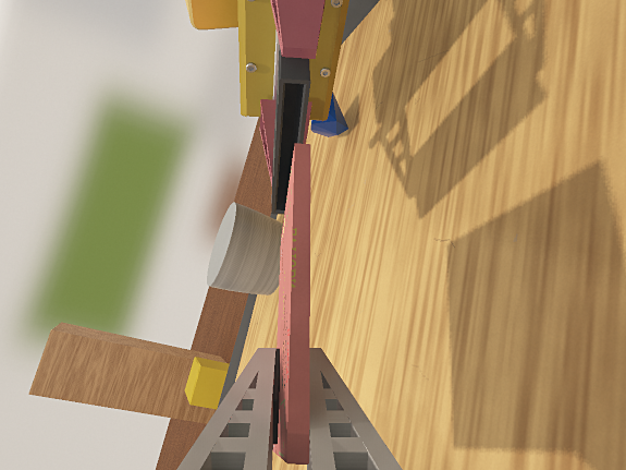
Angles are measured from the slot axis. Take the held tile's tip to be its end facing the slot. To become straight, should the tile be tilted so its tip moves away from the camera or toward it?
It should be tilted so its tip moves away from the camera.
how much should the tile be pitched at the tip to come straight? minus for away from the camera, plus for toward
-12°
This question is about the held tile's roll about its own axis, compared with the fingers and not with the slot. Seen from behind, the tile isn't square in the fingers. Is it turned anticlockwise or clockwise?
clockwise
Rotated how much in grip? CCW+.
-4°
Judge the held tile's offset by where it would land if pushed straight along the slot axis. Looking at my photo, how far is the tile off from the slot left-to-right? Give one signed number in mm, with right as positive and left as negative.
+1.5 mm
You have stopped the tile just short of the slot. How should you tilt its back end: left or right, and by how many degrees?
Right, 2°
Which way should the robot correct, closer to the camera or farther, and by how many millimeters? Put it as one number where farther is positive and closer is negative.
+7.4 mm
